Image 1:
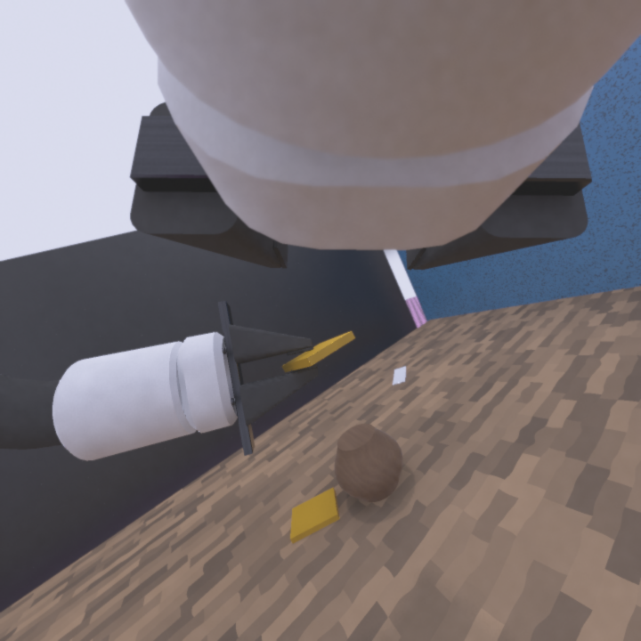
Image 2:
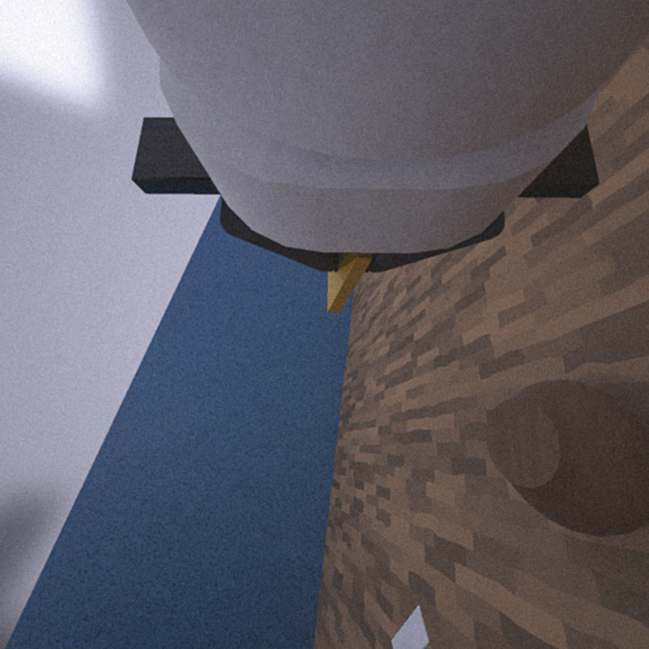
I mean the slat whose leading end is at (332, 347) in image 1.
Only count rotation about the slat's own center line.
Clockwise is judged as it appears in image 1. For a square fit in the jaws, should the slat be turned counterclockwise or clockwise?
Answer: clockwise

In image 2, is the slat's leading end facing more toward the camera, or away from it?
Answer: away

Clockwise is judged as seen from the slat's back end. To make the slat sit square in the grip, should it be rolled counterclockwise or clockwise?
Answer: counterclockwise

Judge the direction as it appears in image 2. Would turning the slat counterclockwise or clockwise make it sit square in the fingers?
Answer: counterclockwise
